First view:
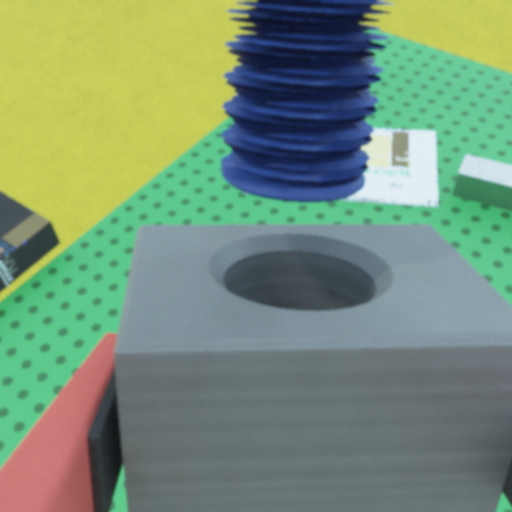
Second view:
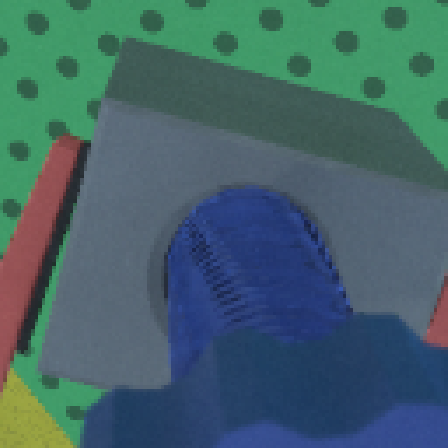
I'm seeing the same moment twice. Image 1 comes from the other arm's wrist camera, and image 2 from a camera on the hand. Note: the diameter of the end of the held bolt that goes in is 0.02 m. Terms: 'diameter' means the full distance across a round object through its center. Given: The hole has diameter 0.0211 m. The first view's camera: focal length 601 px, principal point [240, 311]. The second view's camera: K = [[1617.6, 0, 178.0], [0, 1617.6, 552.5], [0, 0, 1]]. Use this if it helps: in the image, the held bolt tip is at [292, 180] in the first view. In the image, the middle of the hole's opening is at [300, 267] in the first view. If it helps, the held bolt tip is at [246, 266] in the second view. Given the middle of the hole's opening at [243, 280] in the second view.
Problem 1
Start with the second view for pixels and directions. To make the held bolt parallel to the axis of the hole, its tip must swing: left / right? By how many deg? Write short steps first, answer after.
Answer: Tip at [246, 266]
50 mm back along its center line: [275, 394]
If it were straight, that would be at [264, 384]
The difference has a component of 10.9 px right
At about 10.56 px/mm, that's 10.9 / 10.56 = 1.0 mm
Its rear end leans asin(1.0 / 50) = 1° that way, so its tip points left
So: Right, 1°
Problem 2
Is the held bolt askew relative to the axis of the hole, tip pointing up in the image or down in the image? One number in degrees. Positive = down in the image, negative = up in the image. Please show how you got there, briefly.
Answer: Tip at [246, 266]
50 mm back along its center line: [275, 394]
If it were straight, that would be at [264, 384]
The difference has a component of 10.2 px down in the image
At about 10.15 px/mm, that's 10.2 / 10.15 = 1.0 mm
Its rear end leans asin(1.0 / 50) = 1° that way, so its tip points up in the image
So: -1
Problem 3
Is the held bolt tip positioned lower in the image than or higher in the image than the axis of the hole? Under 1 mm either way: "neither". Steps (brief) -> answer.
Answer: Tip at [246, 266], hole at [243, 280]
Gap along the axis ≈ 10.9 mm
Pushed straight in, it lands at [243, 247]
Its miss has a component of 33.6 px up in the image
Scale that way ≈ 7.64 px/mm
Offset = 33.6 / 7.64 = 4.4 mm
So: Higher
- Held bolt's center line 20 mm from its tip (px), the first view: [308, 14]
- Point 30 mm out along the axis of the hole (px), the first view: [319, 24]
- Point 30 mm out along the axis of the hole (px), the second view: [251, 342]
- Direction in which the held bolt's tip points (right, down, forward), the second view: [-0.02, -0.41, 0.91]
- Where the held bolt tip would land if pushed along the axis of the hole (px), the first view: [287, 254]
